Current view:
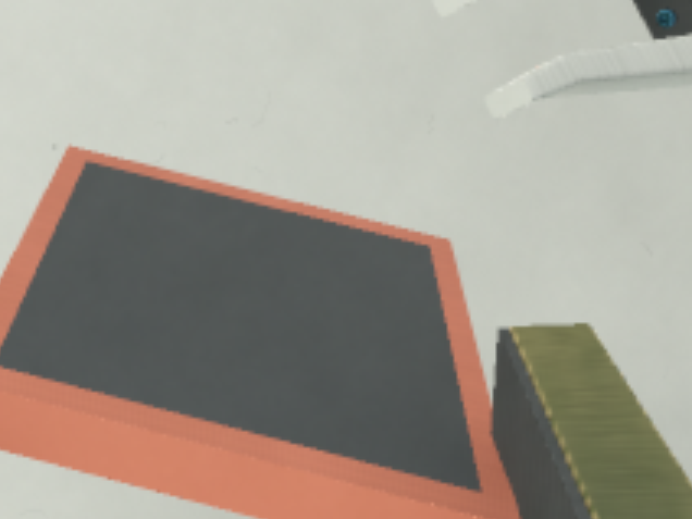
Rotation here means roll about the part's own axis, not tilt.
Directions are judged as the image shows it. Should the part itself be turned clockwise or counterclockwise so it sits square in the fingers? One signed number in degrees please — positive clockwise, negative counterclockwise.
-16.4
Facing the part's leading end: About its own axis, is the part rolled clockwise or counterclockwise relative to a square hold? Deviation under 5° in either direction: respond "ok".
Counterclockwise
